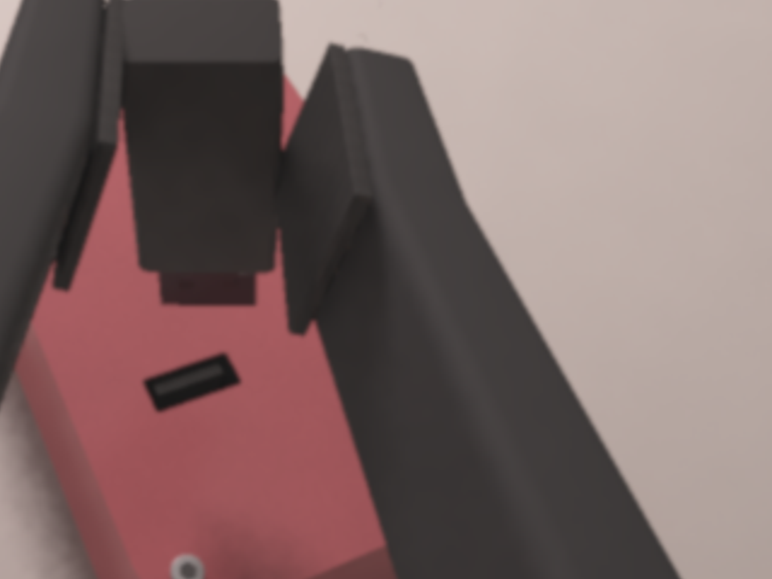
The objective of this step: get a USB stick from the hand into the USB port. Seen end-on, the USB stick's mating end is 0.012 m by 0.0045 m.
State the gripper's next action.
Tilt the USB stick's top 7.4 degrees right and 9.3 degrees to the far side, pivoting on its tip. Roll it 26.0 degrees counterclockwise, as seen from its top. Move the USB stick 1 mm right and 3 mm to the near side. Then slide it straight in.

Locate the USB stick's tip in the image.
(208, 290)

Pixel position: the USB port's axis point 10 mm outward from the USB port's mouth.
(203, 338)

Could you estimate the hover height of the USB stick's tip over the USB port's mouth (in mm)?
16 mm

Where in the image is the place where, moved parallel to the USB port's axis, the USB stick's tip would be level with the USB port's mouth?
(191, 360)
